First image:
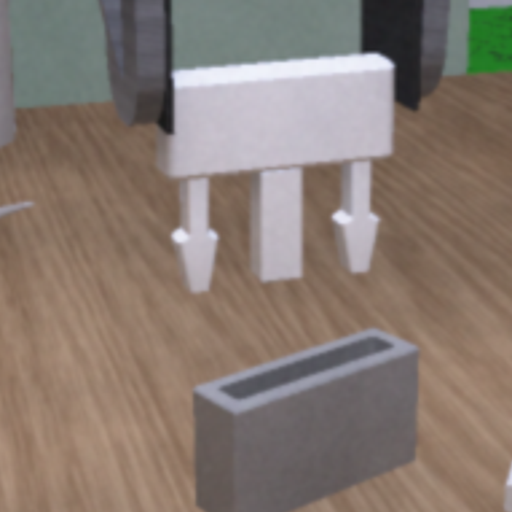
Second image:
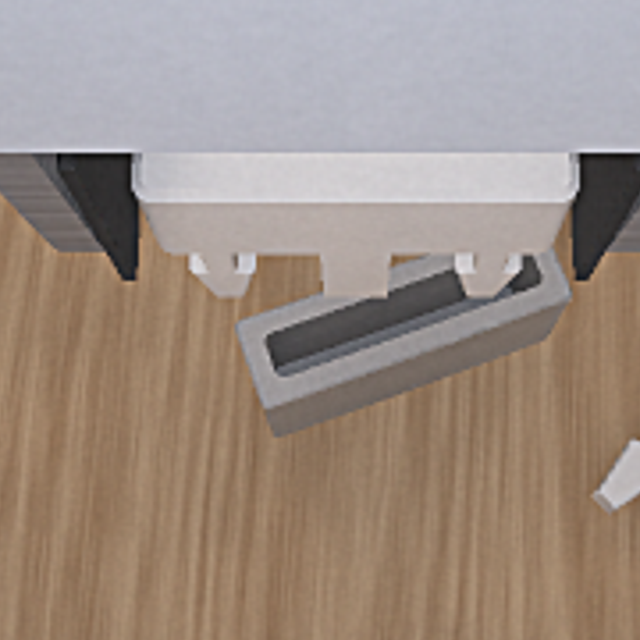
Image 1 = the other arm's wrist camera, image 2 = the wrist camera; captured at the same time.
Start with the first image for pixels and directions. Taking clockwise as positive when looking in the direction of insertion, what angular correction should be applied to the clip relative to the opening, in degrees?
-20°
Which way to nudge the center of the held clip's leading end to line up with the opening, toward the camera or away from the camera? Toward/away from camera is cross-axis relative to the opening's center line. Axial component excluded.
away
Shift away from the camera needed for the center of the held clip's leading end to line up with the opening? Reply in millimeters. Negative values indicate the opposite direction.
+3
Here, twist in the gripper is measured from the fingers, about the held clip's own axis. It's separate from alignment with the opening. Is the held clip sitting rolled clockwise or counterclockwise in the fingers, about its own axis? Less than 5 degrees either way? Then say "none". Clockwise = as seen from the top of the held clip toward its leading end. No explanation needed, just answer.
none
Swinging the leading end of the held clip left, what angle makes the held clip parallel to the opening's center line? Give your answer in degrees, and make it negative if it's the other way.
0
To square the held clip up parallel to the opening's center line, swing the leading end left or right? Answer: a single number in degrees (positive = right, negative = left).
0
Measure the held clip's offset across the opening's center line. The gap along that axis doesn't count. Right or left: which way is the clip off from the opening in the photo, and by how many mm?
Left, 6 mm
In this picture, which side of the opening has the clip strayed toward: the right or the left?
It has strayed toward the left.
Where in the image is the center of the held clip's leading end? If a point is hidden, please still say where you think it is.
(276, 276)
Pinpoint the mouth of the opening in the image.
(309, 366)
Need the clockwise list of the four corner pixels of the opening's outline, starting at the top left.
(215, 388), (373, 335), (397, 346), (238, 400)
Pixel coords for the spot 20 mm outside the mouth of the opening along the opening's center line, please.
(309, 262)
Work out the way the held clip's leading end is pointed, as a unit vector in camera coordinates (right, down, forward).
[0.04, 0.95, 0.30]
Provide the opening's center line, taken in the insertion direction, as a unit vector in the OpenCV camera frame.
[0.04, 0.95, 0.30]
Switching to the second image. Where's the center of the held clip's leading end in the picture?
(355, 275)
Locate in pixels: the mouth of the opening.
(405, 309)
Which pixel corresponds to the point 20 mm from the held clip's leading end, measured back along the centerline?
(355, 219)
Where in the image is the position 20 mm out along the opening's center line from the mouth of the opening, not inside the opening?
(411, 264)
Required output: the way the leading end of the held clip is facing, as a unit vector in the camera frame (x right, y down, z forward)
[0.00, 0.36, 0.93]
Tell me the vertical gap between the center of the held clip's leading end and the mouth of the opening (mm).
19
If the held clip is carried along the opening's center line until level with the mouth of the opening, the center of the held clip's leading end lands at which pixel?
(355, 316)
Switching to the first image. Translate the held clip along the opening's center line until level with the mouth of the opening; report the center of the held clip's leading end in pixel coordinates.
(276, 373)
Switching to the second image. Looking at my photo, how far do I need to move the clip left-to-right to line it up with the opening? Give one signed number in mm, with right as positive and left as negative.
+6 mm
